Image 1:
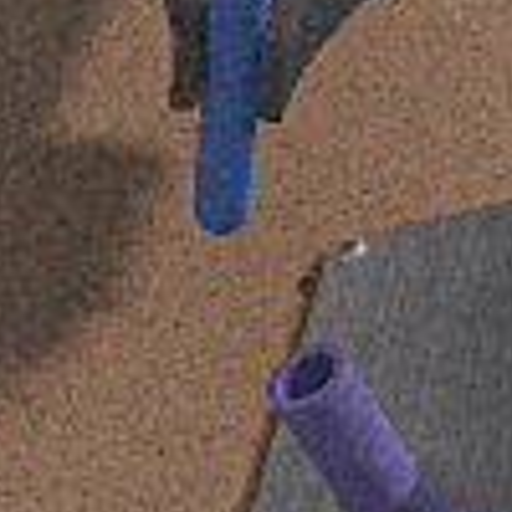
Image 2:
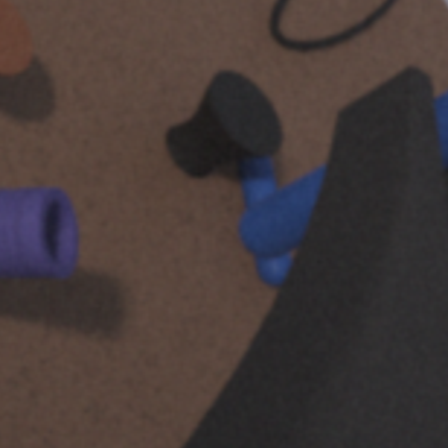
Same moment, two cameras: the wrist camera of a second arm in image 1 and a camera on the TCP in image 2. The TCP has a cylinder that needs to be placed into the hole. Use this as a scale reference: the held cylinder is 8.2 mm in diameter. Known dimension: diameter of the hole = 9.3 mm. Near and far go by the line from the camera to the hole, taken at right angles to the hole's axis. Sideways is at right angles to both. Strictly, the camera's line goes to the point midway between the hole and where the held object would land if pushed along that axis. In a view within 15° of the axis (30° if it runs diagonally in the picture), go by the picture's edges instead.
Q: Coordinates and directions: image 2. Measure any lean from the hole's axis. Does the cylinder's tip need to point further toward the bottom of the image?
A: No

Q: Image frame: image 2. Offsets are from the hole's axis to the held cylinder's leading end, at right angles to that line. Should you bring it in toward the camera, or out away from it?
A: Out away from it

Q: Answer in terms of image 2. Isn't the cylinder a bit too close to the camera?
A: Yes

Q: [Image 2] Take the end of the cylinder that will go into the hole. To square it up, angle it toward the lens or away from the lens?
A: Toward the lens

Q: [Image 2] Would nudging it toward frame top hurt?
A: No

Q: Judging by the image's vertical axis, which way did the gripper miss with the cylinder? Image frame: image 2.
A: Down

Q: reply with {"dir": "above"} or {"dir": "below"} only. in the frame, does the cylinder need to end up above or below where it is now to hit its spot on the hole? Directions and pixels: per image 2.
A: {"dir": "above"}
